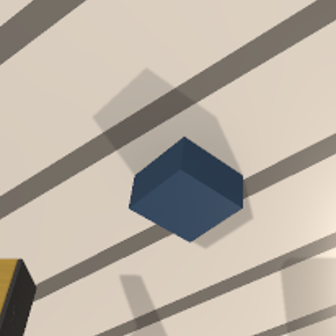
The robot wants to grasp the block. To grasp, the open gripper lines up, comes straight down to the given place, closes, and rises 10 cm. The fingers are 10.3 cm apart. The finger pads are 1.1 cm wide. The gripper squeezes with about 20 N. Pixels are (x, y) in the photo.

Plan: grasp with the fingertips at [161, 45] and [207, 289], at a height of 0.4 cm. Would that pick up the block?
Yes
